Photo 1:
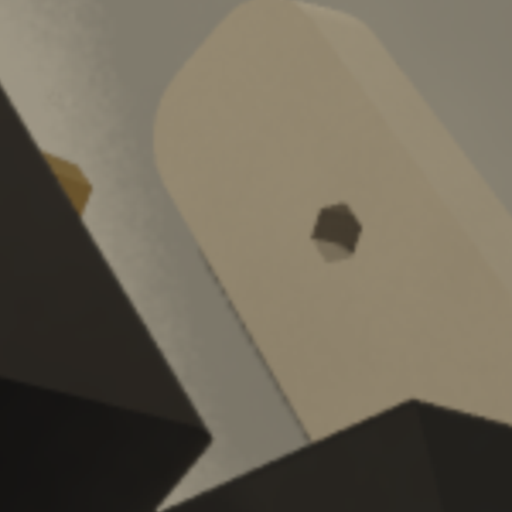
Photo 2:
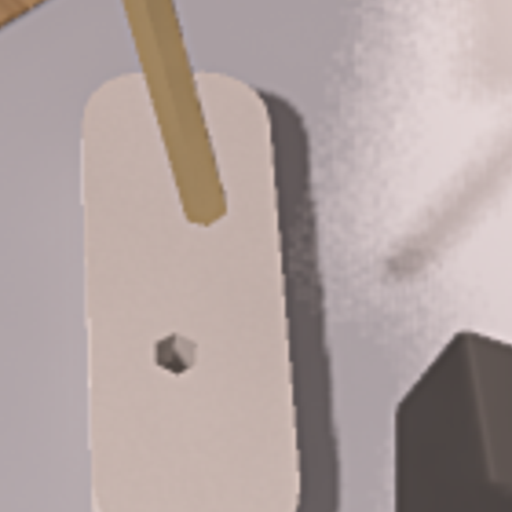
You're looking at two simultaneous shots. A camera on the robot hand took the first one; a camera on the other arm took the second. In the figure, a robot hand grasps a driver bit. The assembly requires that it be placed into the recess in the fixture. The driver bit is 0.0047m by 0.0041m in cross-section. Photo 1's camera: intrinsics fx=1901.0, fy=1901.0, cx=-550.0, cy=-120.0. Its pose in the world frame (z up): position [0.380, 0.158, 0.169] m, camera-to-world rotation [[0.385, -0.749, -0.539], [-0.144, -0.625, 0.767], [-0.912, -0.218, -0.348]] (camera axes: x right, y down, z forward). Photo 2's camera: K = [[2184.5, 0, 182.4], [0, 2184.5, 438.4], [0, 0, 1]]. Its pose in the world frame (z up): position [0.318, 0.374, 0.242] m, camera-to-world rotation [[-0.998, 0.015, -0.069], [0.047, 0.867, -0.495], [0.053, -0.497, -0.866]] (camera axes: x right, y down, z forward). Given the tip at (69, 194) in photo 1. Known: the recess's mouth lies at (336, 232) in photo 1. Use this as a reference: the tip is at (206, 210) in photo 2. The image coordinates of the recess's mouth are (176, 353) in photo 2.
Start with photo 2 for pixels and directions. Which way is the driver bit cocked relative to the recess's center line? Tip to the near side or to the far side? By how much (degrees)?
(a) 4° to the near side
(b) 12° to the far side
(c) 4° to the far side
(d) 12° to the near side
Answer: a

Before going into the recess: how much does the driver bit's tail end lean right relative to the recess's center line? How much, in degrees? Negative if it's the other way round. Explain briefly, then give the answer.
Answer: Tip at (206, 210)
20 mm back along its center line: (166, 66)
If it were straight, that would be at (220, 79)
The difference has a component of 54.9 px left
At about 11.1 px/mm, that's 54.9 / 11.1 = 4.9 mm
Its tail end leans asin(4.9 / 20) = 14° that way, so its tip points right
So: -14
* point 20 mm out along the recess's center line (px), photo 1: (145, 193)
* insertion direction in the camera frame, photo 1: [0.91, 0.22, 0.35]
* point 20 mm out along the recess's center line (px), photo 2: (186, 247)
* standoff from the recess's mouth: 26.4 mm
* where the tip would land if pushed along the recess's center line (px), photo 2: (191, 353)
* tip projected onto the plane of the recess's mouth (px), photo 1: (323, 245)
